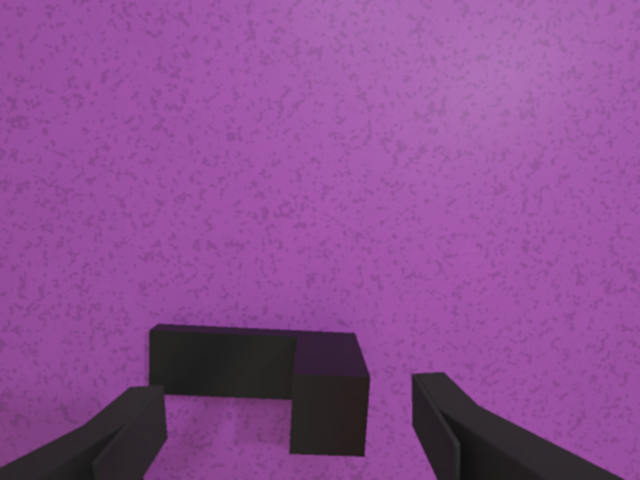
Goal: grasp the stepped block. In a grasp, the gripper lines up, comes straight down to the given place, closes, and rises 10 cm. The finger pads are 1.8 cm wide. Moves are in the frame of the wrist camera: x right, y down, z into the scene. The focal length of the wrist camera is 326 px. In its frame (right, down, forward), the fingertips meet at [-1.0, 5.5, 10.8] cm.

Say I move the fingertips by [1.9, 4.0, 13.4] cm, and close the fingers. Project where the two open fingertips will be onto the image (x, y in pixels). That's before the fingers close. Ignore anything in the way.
[278, 370] and [387, 364]

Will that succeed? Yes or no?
Yes

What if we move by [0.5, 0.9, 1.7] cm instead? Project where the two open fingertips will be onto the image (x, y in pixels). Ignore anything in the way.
[201, 411] and [413, 400]

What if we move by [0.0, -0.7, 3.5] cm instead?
[203, 352] and [389, 344]

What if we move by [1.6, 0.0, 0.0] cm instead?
[215, 411] and [459, 399]

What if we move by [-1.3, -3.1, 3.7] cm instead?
[177, 296] and [359, 288]

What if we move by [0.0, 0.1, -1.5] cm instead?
[140, 444] and [426, 430]

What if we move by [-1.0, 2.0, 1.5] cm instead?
[157, 444] and [373, 433]

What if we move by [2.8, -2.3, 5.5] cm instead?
[274, 307] and [435, 300]
